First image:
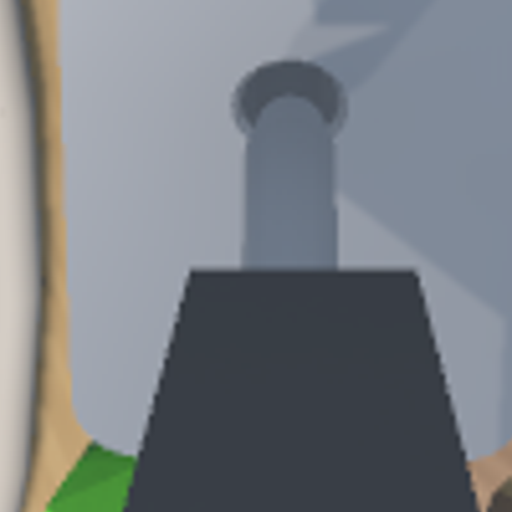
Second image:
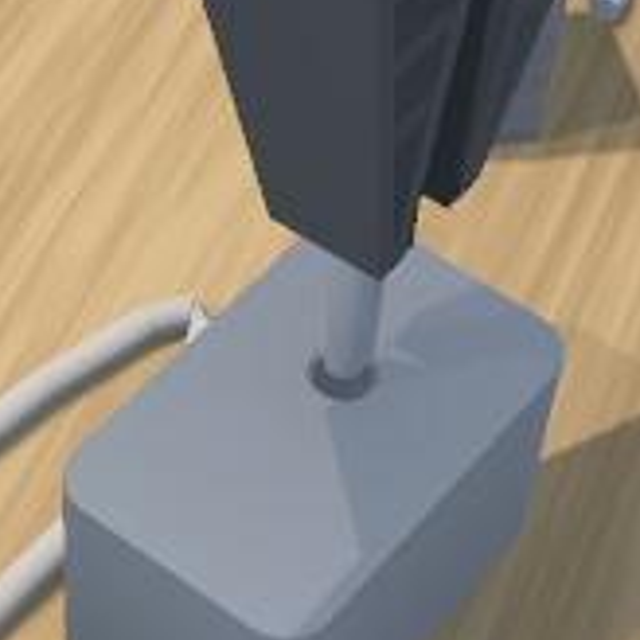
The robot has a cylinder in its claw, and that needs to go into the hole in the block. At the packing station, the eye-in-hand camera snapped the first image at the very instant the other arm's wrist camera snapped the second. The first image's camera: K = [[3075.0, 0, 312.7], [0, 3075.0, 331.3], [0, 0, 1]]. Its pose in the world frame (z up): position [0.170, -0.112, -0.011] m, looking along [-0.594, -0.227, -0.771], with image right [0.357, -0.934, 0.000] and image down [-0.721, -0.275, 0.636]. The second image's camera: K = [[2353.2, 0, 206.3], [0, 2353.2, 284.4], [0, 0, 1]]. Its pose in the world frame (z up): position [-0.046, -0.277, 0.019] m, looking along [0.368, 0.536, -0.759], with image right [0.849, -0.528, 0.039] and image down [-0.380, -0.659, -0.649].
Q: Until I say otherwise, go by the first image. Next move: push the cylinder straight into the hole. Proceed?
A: Yes. It's lined up and straight, so slide it straight in.
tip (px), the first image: (290,121)
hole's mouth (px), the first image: (290,107)
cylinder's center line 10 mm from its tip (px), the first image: (289,211)
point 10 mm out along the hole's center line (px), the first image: (289,196)
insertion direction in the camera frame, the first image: [0.00, -0.64, 0.77]
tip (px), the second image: (344,363)
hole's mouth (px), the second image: (342,372)
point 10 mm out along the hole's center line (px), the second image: (350,313)
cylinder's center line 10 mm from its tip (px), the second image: (352,304)
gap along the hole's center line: 2 mm
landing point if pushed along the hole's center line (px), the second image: (342,372)
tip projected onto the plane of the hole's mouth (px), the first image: (290,107)

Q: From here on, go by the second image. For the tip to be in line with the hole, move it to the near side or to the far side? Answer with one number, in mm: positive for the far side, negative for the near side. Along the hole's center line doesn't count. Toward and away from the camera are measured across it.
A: 0
